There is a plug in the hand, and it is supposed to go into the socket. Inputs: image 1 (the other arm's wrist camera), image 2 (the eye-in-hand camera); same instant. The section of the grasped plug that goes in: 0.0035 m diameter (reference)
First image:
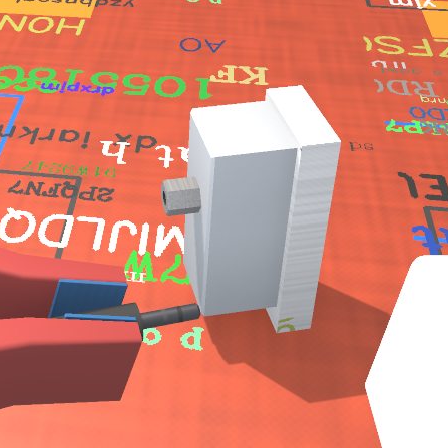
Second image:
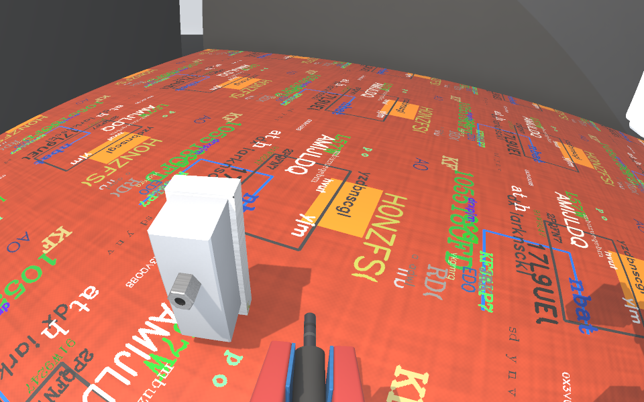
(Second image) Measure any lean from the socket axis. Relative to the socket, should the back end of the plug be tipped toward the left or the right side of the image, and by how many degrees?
Toward the left side, 3 degrees
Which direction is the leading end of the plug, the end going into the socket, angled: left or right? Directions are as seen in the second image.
left
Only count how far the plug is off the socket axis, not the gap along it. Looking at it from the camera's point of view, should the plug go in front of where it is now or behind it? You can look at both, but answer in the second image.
behind
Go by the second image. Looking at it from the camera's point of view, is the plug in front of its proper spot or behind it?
front
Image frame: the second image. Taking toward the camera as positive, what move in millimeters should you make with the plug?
-14.4 mm
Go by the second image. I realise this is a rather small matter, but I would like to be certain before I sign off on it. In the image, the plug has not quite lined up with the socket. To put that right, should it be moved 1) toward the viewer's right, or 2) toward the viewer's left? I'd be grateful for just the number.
2
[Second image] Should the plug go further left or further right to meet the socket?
left
